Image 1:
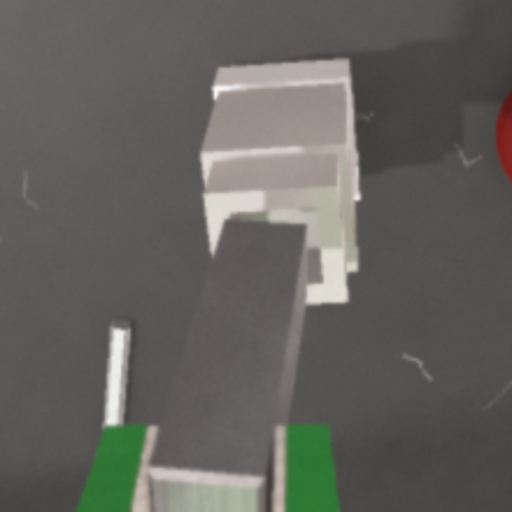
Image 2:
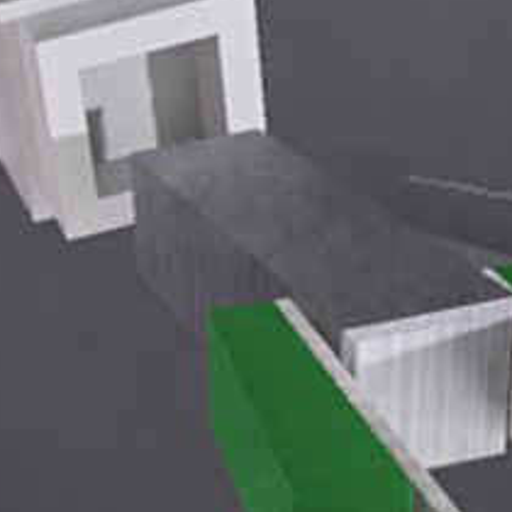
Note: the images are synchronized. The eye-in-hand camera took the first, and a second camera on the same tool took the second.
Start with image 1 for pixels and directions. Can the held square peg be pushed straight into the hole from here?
Not yet. Swing the held square peg's back end 4 deg right and 3 deg closer to the camera, pivoting on its tip. Turn it 5 deg counterclockwise, as seen from its back end. Shift the held square peg 0.0016 m right and 0.0060 m farther from the camera. Then slide it straight in.
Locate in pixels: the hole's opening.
(276, 248)
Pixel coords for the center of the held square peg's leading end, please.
(266, 253)
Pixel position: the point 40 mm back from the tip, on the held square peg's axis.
(223, 444)
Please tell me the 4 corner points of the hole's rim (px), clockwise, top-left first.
(228, 212), (316, 207), (323, 283), (238, 288)
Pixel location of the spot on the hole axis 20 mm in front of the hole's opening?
(269, 320)
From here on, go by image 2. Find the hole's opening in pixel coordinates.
(156, 118)
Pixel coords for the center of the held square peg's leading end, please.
(193, 199)
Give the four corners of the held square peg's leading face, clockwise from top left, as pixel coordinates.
(135, 156), (247, 134), (248, 241), (141, 262)
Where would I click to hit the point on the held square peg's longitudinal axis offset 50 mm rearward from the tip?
(422, 390)
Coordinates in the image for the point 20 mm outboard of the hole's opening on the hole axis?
(209, 177)
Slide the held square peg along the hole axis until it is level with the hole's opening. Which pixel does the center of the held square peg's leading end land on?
(166, 167)
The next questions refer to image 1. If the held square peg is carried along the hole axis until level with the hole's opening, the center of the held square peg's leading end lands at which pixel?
(271, 219)
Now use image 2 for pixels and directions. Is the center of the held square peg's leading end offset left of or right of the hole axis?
Right
